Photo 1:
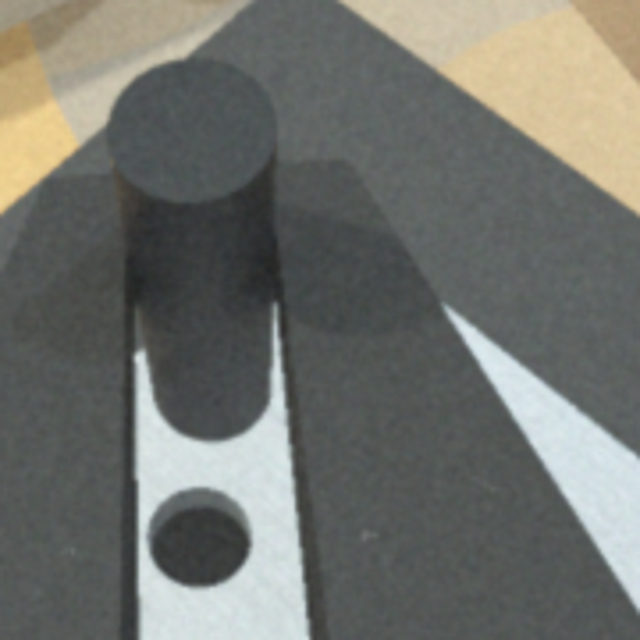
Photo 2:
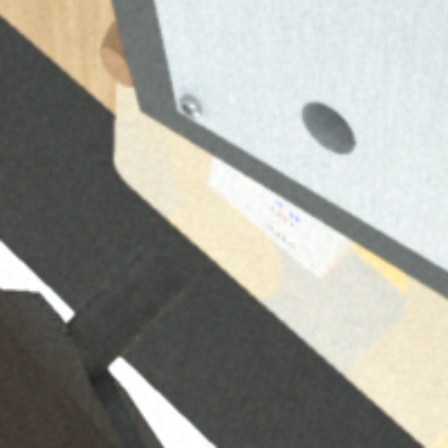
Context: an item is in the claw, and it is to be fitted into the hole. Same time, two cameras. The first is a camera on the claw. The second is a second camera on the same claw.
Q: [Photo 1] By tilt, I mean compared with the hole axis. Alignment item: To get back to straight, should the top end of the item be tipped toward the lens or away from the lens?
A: The top end should be tipped 1.7° away from the lens.
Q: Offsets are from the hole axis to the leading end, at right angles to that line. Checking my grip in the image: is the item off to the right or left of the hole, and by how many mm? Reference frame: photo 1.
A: Right, 2 mm
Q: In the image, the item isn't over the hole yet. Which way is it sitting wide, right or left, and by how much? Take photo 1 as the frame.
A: Right, 2 mm
